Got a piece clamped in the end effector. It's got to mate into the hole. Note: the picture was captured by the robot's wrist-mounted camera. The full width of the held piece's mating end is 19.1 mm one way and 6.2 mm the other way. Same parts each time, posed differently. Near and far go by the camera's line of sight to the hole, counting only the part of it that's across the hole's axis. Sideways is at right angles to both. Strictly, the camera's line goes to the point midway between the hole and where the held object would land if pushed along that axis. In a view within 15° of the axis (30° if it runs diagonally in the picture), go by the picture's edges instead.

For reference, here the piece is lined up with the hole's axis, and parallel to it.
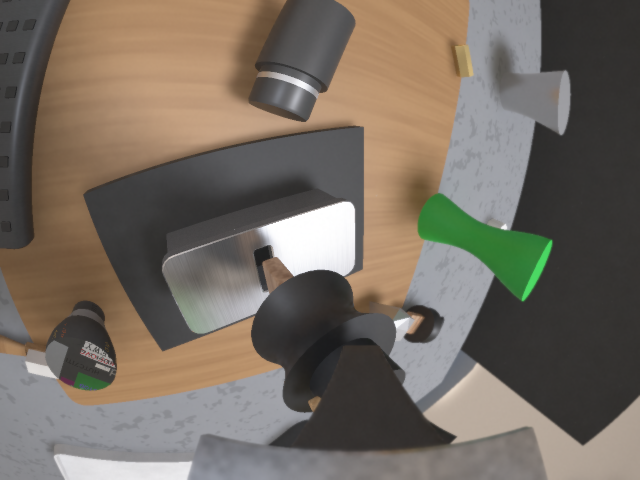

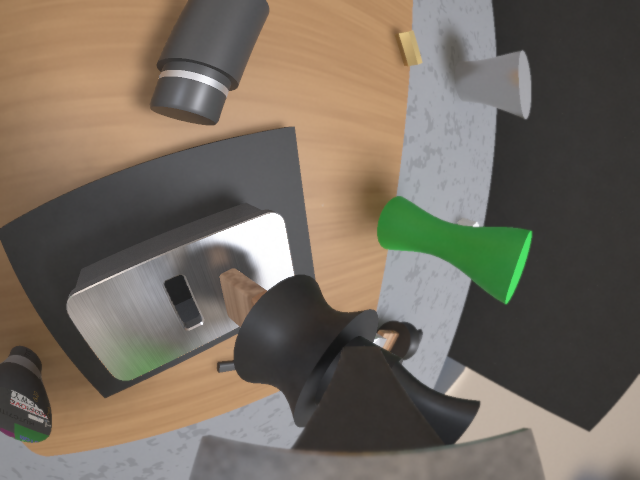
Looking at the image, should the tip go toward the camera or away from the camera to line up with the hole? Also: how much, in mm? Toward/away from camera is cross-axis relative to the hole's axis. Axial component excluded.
Toward, 5 mm
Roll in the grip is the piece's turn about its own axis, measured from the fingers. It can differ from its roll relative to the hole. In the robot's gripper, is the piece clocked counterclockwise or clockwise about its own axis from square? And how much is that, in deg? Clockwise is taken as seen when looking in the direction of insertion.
Clockwise, 6°
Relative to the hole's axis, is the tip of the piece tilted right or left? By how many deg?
Left, 11°
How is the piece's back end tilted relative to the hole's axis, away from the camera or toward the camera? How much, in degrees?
Away, 10°
